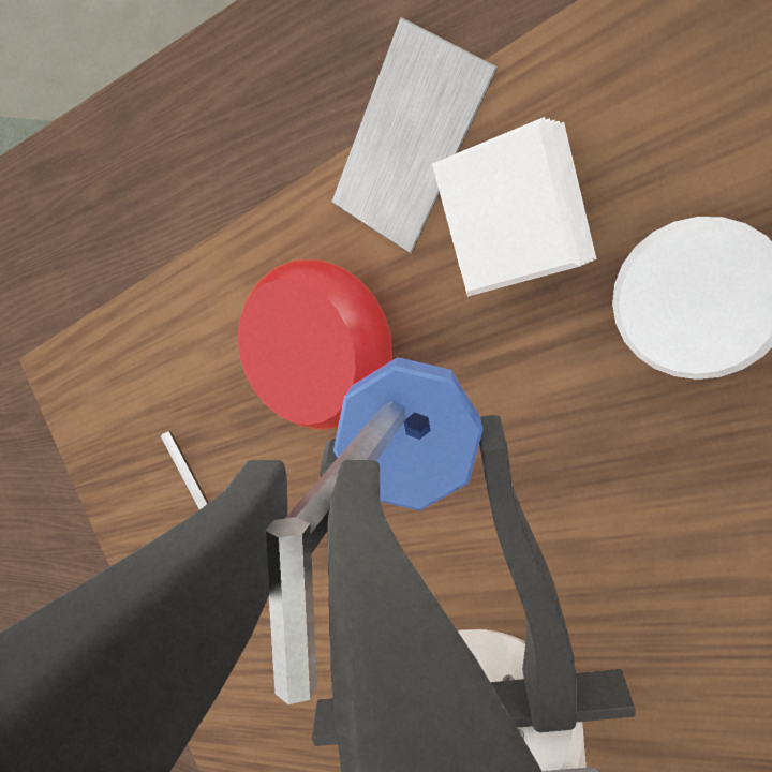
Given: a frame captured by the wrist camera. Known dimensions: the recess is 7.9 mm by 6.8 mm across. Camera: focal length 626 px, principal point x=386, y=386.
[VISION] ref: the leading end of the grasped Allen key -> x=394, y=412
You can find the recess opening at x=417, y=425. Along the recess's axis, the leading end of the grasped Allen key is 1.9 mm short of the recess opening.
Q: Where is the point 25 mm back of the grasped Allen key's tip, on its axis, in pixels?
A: x=370, y=443
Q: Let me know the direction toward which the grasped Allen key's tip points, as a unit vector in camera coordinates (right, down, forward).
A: [0.23, -0.24, 0.94]
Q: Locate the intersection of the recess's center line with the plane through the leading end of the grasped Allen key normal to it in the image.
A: x=416, y=427
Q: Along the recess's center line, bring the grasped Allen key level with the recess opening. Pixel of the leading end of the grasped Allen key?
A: x=394, y=410
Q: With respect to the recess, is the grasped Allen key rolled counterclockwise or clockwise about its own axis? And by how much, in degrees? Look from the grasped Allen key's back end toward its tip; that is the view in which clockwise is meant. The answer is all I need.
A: clockwise, 10 deg
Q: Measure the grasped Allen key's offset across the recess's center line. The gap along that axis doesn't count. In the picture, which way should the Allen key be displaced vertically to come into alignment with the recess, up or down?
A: Down
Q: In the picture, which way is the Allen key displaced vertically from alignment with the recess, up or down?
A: Up
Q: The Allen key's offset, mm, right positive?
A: -6.1 mm
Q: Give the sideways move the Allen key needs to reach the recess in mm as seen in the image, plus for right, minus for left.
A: +6.1 mm
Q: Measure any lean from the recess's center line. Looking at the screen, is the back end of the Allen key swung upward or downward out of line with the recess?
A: downward
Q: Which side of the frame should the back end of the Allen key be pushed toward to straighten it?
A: Right
